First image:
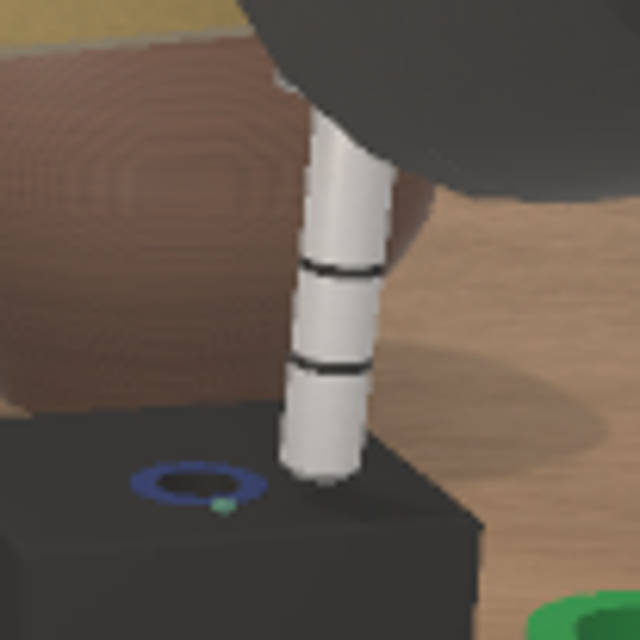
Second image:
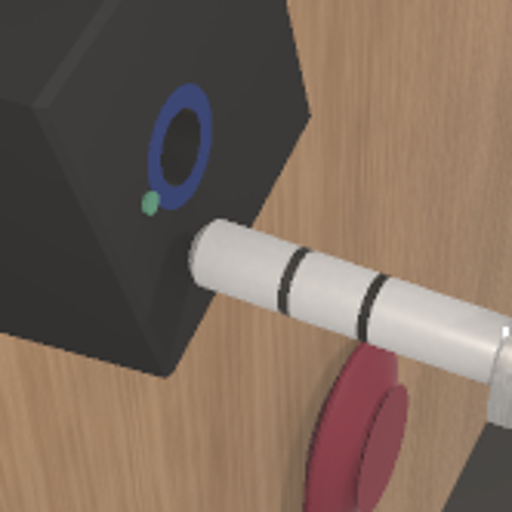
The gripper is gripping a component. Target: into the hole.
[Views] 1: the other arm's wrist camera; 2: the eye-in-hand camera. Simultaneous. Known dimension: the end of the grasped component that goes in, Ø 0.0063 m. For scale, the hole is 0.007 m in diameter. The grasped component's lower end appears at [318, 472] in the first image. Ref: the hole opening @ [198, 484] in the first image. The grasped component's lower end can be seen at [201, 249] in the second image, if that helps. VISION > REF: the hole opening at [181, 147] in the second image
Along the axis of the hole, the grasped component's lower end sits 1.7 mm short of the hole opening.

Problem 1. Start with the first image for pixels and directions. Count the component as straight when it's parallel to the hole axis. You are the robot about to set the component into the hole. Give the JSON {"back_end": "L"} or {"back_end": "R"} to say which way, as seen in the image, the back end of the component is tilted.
{"back_end": "R"}
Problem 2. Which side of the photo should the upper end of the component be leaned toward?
The left.
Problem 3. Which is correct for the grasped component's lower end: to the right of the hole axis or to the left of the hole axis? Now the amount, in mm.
9.5 mm right
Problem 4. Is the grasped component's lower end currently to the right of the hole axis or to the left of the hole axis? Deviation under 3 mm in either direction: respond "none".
Right
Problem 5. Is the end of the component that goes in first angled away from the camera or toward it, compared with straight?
away
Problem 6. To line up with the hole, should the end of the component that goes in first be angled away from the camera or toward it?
toward
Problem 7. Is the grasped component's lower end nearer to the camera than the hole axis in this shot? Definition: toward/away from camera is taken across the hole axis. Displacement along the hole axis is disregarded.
Yes
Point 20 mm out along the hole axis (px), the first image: [205, 234]
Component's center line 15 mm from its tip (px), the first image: [338, 287]
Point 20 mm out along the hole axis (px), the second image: [401, 206]
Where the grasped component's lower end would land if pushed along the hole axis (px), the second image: [184, 244]
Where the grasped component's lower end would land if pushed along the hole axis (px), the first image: [317, 492]
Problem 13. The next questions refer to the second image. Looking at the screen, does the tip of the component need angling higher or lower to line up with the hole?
Lower
